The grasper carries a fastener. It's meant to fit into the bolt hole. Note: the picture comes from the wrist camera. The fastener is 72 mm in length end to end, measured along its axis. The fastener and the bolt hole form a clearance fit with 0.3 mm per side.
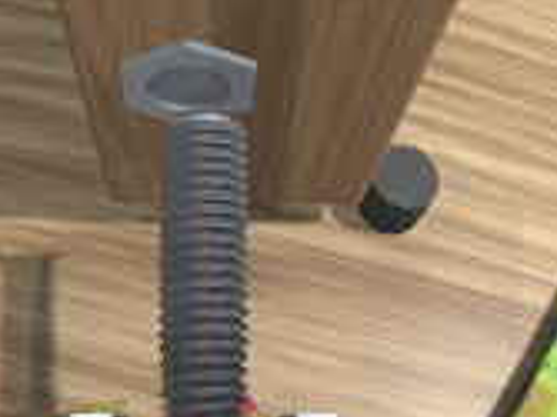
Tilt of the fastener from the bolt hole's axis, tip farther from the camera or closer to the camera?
Closer
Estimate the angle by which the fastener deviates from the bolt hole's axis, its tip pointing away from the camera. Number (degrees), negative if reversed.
-4
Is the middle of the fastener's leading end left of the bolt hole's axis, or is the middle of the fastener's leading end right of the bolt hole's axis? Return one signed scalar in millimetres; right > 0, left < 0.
2.8
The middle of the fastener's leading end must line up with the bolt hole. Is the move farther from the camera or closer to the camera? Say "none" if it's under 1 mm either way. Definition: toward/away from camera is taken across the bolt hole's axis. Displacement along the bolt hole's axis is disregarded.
Farther
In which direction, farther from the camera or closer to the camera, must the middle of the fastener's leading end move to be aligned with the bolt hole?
Farther
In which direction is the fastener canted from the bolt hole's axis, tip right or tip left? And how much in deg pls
0°
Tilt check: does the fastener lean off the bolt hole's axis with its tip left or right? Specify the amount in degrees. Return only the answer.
0°
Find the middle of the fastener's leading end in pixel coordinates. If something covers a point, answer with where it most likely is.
[203, 131]
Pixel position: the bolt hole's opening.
[188, 89]
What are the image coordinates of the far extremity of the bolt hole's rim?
[188, 110]
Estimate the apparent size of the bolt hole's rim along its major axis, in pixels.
86
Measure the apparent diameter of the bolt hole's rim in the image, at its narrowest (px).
44
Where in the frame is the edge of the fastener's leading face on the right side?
[243, 131]
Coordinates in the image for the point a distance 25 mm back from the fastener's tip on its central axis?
[203, 262]
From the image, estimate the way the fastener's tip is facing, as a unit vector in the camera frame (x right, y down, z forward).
[0.00, -0.99, 0.12]
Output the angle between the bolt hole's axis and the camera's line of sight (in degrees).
58
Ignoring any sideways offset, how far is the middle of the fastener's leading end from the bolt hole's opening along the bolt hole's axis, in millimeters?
10.9 mm
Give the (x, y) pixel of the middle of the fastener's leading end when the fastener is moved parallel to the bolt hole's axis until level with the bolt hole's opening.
[203, 81]
